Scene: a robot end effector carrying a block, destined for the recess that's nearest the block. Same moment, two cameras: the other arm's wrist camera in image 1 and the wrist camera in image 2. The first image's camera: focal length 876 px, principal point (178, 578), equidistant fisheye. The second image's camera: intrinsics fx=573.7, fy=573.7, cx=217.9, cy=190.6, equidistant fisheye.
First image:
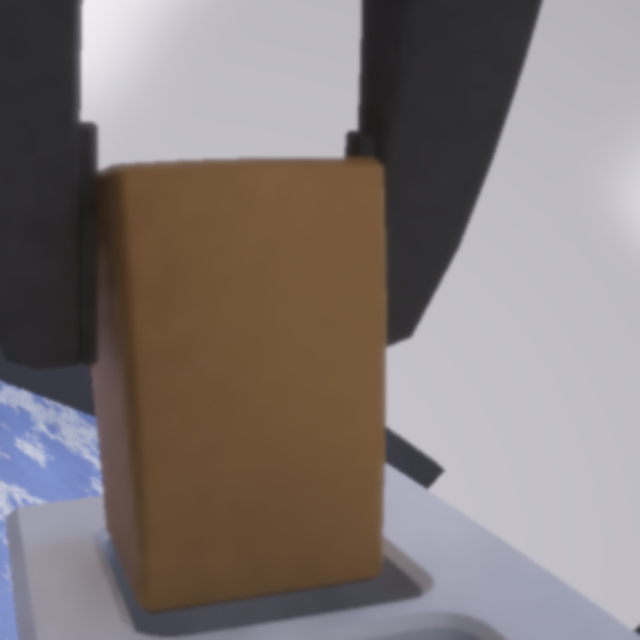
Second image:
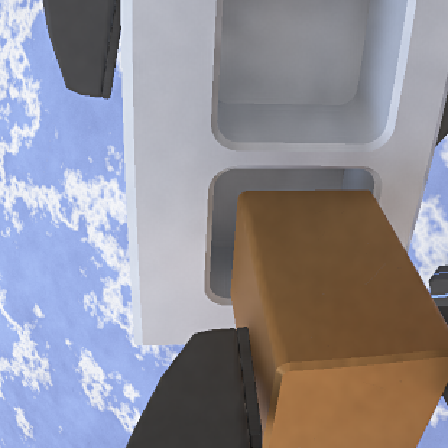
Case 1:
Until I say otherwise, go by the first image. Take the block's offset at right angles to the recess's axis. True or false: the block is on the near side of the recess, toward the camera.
False
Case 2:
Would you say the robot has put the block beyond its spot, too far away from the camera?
Yes
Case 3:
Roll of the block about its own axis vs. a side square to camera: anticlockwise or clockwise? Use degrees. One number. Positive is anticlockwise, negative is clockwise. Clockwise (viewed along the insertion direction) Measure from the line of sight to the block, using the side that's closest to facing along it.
+15
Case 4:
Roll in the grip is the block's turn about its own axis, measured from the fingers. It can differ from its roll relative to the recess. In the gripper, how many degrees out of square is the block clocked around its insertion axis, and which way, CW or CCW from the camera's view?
6° CW
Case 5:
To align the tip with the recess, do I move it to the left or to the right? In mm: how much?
right, 2.3 mm
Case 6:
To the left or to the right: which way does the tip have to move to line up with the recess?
right
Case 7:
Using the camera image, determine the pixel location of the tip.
(234, 552)
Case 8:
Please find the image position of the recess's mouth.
(251, 555)
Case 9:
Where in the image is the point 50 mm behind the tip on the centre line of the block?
(215, 165)
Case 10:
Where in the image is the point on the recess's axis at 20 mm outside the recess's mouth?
(246, 407)
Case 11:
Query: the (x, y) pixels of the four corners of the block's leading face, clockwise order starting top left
(111, 530), (299, 505), (377, 579), (148, 614)
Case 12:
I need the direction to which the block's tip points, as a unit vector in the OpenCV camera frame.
[0.06, 0.91, 0.41]
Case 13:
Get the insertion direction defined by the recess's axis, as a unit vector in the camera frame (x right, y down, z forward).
[0.06, 0.91, 0.41]
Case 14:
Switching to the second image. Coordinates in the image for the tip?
(299, 245)
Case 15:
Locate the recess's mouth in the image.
(291, 240)
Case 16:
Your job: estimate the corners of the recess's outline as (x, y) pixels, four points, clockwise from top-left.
(215, 171), (380, 171), (351, 296), (209, 302)
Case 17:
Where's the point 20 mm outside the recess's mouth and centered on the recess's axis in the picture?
(309, 298)
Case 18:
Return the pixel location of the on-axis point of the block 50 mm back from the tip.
(356, 421)
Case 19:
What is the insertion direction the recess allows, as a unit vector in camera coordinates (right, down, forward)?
[-0.09, -0.52, 0.85]
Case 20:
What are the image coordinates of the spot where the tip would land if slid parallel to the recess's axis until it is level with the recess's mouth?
(298, 244)
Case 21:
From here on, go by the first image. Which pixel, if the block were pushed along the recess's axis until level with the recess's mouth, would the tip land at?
(234, 554)
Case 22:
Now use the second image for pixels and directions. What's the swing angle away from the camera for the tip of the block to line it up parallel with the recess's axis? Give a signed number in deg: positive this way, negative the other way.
0
